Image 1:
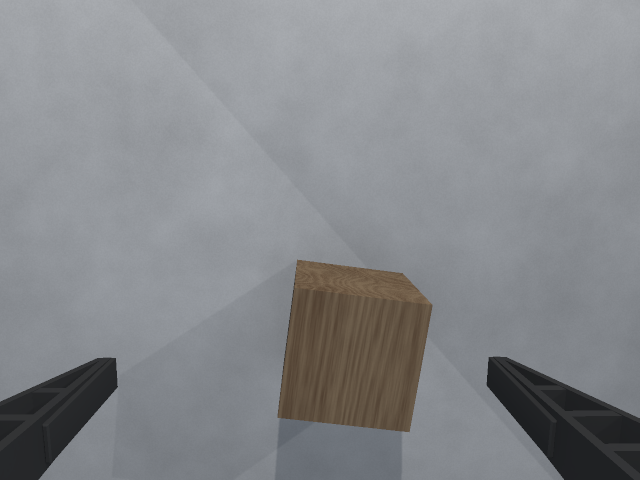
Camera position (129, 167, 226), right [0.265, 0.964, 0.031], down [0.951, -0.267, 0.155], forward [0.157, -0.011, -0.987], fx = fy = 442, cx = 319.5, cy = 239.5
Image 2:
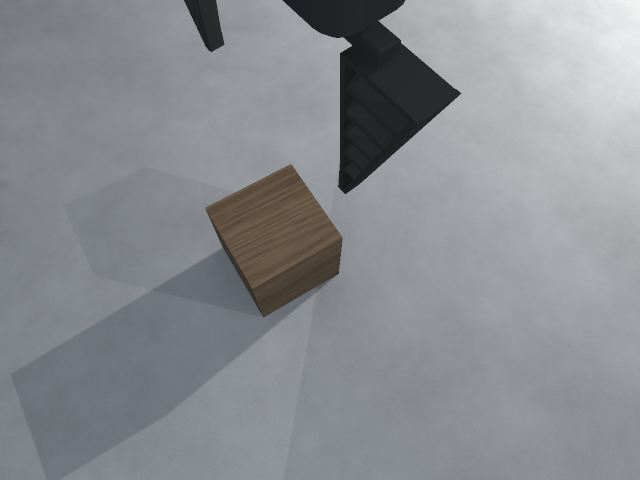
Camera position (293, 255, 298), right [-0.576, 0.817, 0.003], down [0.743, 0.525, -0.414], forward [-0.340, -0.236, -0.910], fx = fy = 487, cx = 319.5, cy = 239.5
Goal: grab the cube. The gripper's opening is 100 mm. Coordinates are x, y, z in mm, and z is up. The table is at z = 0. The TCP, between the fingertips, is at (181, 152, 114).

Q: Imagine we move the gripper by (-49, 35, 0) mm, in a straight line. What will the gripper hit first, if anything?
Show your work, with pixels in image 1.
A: Path of the gripper's tip: (304, 371) to (384, 160)
Height above the table: 114 mm to 114 mm
Nothing is in the way.
Answer: Nothing
